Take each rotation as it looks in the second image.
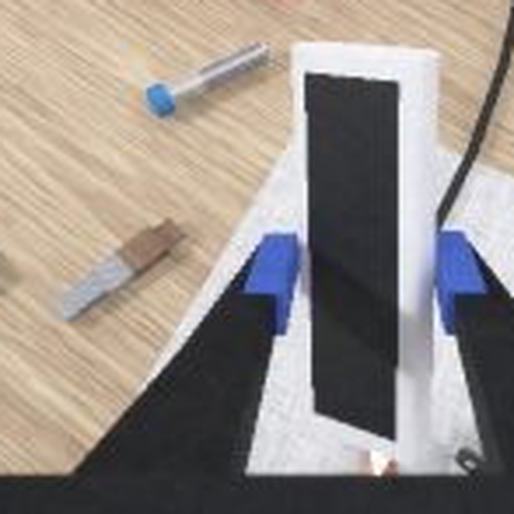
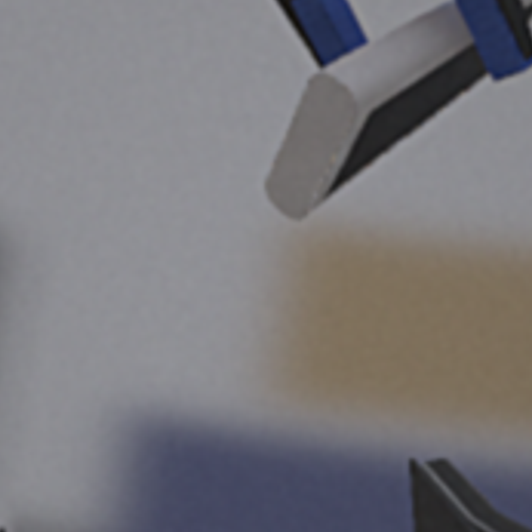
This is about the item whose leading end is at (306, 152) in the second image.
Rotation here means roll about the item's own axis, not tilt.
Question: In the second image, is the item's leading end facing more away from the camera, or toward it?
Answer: Toward
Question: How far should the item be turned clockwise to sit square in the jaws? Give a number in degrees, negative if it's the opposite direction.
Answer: 31
